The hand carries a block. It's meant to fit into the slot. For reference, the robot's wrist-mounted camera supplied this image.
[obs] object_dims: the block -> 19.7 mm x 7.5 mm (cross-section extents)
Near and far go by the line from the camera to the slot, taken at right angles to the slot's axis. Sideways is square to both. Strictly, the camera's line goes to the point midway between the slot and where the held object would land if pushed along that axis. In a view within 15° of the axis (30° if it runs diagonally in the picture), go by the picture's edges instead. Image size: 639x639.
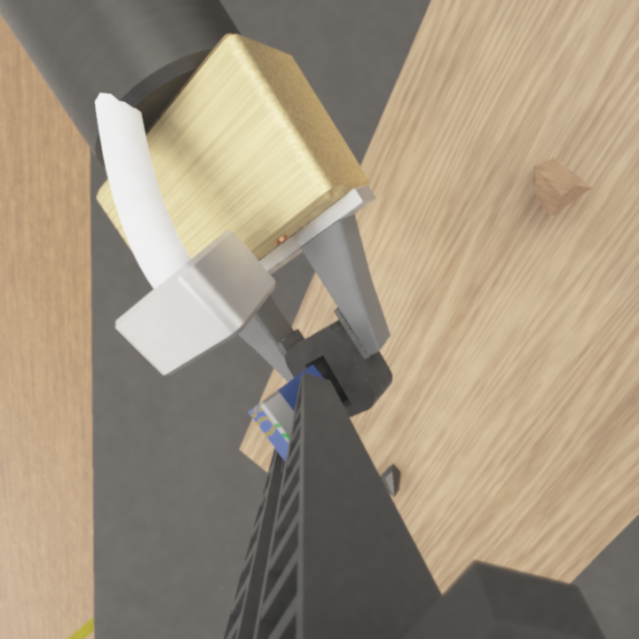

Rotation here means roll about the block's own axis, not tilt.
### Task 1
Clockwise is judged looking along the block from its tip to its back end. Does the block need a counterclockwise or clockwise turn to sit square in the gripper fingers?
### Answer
Clockwise
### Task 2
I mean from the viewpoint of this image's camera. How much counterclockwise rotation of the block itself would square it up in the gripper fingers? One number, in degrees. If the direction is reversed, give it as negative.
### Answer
22
